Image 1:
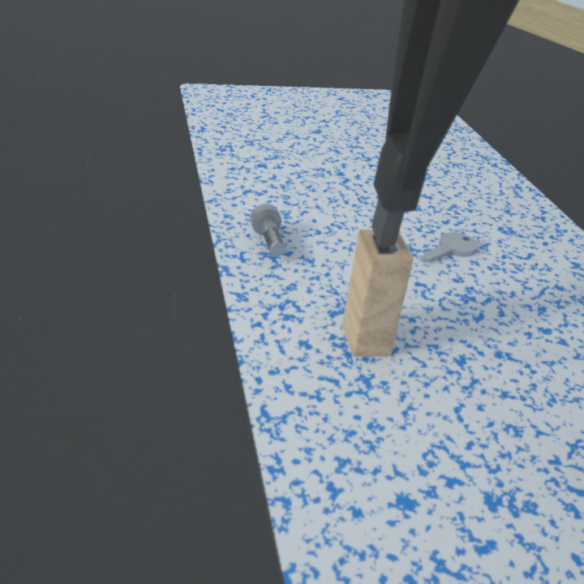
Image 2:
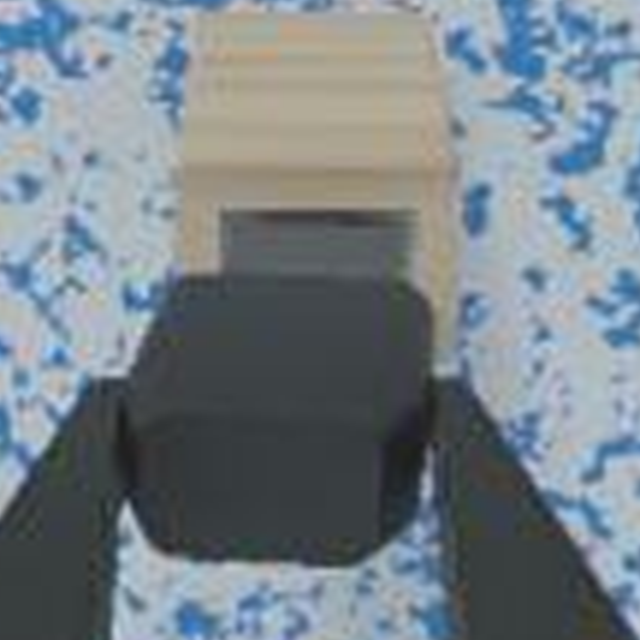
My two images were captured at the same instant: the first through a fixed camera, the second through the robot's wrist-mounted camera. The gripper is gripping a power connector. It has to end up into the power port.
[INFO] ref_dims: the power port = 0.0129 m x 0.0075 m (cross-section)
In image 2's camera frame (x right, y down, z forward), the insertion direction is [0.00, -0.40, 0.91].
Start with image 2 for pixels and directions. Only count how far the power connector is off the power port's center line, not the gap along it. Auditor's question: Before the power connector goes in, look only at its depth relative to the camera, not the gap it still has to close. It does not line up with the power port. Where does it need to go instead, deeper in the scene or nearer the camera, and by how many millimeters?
Deeper in the scene, 1 mm
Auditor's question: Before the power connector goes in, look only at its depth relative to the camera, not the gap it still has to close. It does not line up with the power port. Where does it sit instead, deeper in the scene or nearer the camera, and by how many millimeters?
Nearer the camera, 1 mm
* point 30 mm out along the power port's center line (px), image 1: (400,170)
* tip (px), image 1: (383,237)
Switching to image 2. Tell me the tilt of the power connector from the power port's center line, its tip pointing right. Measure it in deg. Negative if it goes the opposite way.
7
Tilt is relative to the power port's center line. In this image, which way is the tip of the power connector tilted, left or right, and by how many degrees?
Right, 7 degrees
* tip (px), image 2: (323,268)
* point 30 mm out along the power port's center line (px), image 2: (324,428)
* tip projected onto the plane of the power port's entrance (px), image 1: (382,243)
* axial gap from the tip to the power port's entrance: 3 mm
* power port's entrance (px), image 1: (385,244)
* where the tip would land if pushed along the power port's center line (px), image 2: (322,255)
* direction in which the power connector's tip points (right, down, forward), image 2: [0.12, -0.41, 0.91]
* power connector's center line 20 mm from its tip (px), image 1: (395,191)
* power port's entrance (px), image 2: (318,269)
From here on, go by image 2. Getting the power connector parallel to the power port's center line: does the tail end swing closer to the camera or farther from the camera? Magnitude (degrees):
0°
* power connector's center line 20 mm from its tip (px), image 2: (293,371)
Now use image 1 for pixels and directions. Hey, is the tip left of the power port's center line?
yes
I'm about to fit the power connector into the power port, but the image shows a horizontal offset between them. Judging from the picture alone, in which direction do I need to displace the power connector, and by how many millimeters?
Right, 1 mm.
